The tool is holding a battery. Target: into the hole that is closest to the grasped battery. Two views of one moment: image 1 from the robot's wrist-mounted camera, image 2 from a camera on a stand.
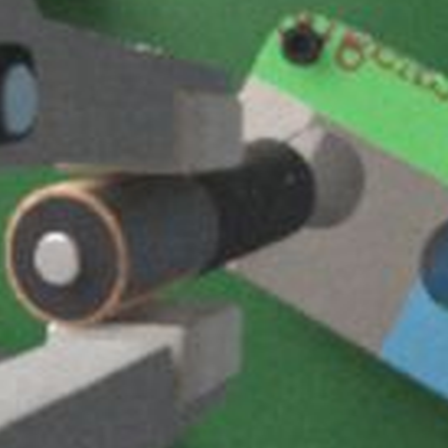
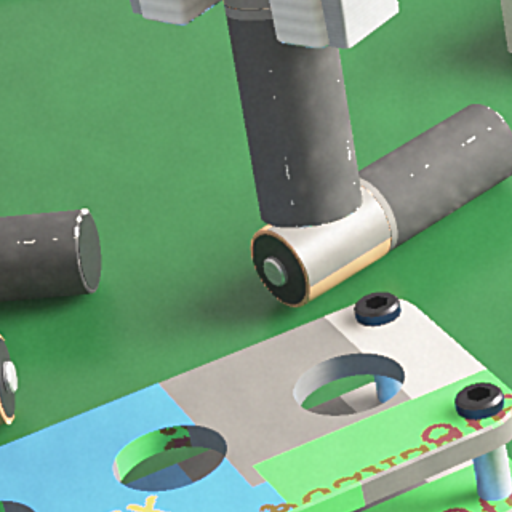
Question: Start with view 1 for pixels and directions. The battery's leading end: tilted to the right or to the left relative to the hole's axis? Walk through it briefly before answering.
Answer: Leading end at (269, 188)
50 mm back along its center line: (63, 258)
If it were straight, that would be at (131, 214)
The difference has a component of 72.0 px to the left
At about 9.44 px/mm, that's 72.0 / 9.44 = 7.6 mm
Its back end leans asin(7.6 / 50) = 9° that way, so its leading end points to the right
Final answer: right
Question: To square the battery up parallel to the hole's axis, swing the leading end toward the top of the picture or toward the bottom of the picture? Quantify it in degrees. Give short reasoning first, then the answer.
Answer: Leading end at (269, 188)
50 mm back along its center line: (63, 258)
If it were straight, that would be at (131, 214)
The difference has a component of 46.1 px toward the bottom of the picture
At about 10.12 px/mm, that's 46.1 / 10.12 = 4.6 mm
Its back end leans asin(4.6 / 50) = 5° that way, so its leading end points toward the top of the picture
Final answer: down, 5°
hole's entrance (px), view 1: (314, 179)
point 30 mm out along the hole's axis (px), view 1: (263, 189)
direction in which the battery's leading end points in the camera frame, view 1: [0.37, -0.08, 0.93]
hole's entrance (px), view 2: (349, 383)
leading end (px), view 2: (312, 211)
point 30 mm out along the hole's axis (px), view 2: (312, 203)
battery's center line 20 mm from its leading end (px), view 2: (289, 74)
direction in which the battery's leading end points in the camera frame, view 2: [0.13, 0.93, 0.34]
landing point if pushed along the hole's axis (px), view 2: (347, 385)
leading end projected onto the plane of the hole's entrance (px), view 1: (317, 179)
